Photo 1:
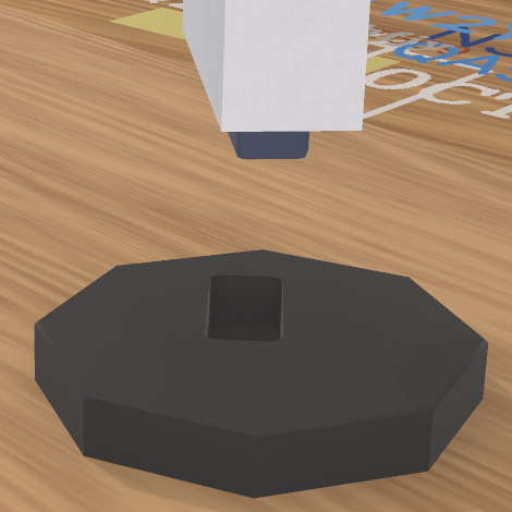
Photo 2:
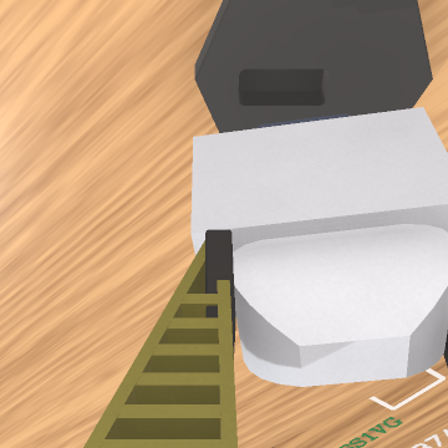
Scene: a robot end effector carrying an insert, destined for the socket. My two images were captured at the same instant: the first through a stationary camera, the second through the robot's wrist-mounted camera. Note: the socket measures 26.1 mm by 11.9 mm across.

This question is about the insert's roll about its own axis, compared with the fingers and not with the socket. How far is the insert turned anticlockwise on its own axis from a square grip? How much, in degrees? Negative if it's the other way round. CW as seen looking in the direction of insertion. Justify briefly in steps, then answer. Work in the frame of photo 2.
Across its tip, its midline runs from [258, 141] to [349, 130]
Square in the fingers, that would run from [257, 136] to [349, 136]
So it's rolled about 9° anticlockwise
Final answer: 9
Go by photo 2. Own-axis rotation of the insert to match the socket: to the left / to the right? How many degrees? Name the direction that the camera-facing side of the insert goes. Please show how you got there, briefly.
Across its tip, its midline runs from [258, 141] to [349, 130]
Matched to the socket, that would run from [257, 136] to [349, 136]
So it's rolled about 9° to the left
Final answer: Right, 9°
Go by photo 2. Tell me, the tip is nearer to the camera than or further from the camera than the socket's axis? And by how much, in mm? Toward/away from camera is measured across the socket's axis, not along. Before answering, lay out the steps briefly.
Photo 2: tip at [303, 136], socket at [283, 87]
Photo 1: tip at [261, 134], socket at [245, 306]
Let g be the gap along the axis, d the offset away from photo 2's camera, and s the offset to the right in photo 2
s ≈ 2.7 mm
In photo 2 it looks 13.0 mm out along the axis: 0.47 g + 0.88 d - 0.01 s = 13.0
In photo 1 it looks 25.8 mm out along the axis: 0.92 g - 0.1 d - 0.38 s = 25.8
Solving: g = 29.1 mm, d = -0.7 mm
Final answer: Nearer, 0.7 mm
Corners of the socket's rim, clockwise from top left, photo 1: [210, 274], [283, 277], [282, 342], [203, 338]
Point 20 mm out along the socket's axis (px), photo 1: [249, 186]
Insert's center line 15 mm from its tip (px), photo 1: [265, 35]
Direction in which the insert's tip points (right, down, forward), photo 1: [-0.02, 0.92, 0.40]
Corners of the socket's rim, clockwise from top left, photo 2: [239, 68], [330, 68], [325, 106], [237, 106]
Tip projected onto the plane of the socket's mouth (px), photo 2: [291, 83]
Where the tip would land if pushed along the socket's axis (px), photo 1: [254, 313]
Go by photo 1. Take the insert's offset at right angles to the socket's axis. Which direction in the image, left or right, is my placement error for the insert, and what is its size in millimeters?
Right, 1.5 mm
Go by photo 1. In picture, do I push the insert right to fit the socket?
No
